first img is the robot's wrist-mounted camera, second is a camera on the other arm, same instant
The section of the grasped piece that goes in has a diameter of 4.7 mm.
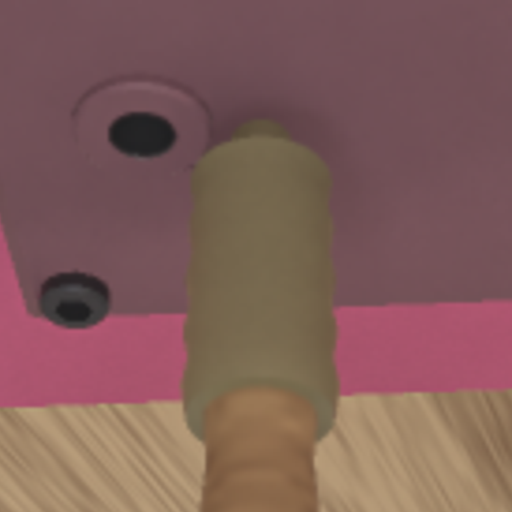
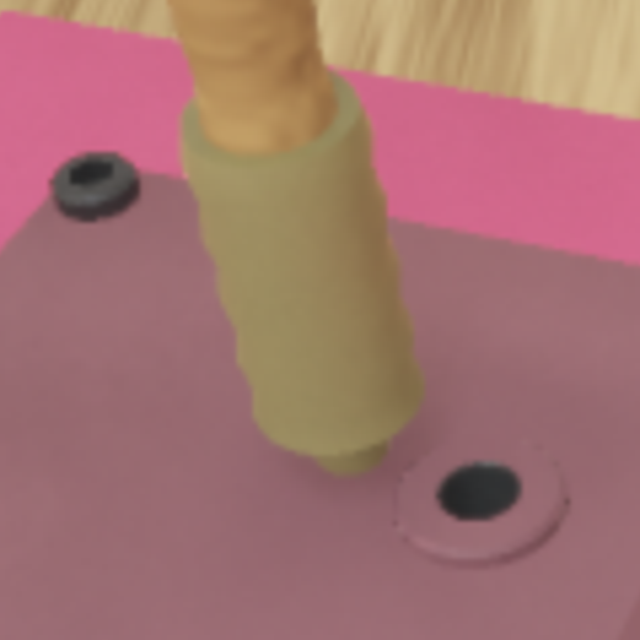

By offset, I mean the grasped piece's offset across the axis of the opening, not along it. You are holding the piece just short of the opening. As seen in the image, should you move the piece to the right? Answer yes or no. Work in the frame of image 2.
Yes

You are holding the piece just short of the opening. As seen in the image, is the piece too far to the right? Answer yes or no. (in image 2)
No

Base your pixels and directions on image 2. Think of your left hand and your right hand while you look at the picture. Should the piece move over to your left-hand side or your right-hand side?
It should move over to the right-hand side.

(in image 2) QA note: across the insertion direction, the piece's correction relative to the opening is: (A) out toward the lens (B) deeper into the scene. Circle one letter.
A

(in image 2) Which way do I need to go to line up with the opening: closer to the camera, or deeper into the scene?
Closer to the camera.

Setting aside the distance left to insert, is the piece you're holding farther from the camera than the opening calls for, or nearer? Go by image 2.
Farther
